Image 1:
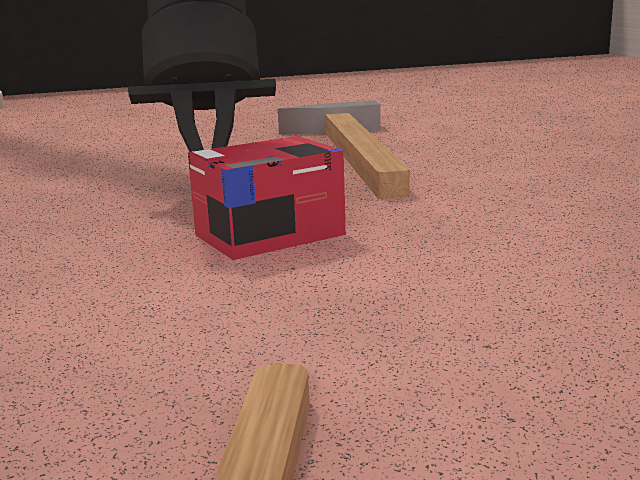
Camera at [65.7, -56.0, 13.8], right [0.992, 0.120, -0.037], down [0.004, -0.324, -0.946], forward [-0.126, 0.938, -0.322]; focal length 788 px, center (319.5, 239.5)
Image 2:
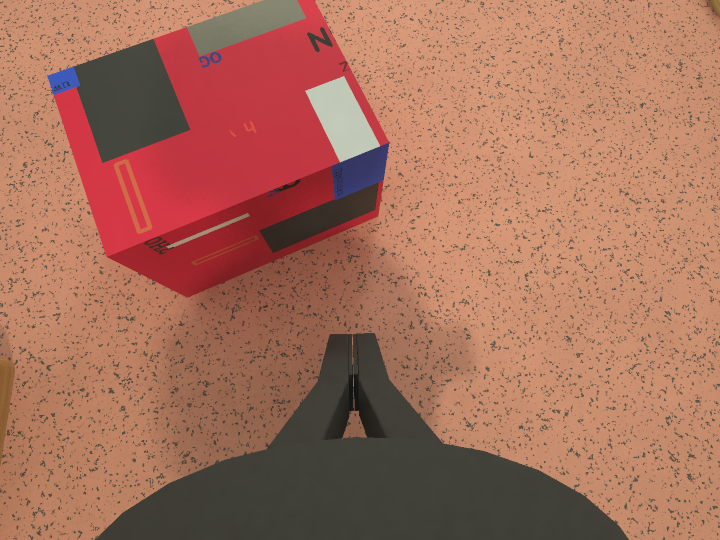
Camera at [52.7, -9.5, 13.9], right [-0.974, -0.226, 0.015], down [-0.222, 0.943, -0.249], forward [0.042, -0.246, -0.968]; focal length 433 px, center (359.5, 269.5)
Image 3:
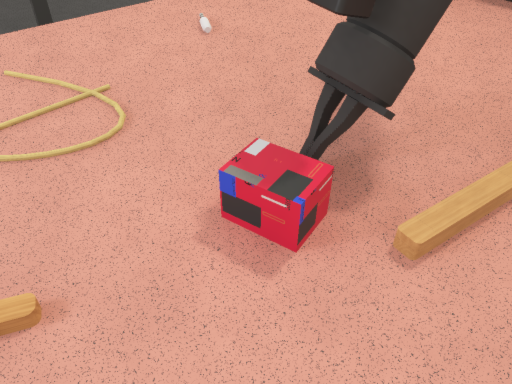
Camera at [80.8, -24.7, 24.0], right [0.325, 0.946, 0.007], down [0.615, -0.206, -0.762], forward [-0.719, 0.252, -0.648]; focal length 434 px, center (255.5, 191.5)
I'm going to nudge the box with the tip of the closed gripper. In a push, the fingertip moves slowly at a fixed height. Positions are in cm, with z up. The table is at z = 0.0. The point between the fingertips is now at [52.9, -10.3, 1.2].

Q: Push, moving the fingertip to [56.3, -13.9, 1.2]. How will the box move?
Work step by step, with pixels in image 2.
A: The push goes from [352, 350] to [273, 213].
In image 2, it goes mostly up.
The center of mass is at [240, 158]. Projected to the push's height, it's at [250, 176].
The push's line passes through the center of mass.
Pushing up, through the center of mass, slides it with almost no turn.
Answer: It slides along with almost no turn.

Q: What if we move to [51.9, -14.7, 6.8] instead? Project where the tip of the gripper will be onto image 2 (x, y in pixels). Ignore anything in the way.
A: [460, 113]

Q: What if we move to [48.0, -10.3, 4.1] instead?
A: [570, 393]
